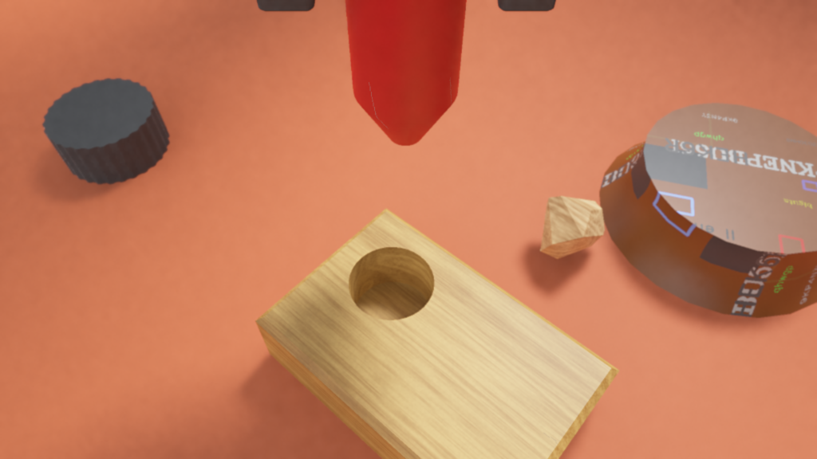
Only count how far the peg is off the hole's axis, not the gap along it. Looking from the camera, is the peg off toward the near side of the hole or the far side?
Far side

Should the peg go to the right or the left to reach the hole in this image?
The left
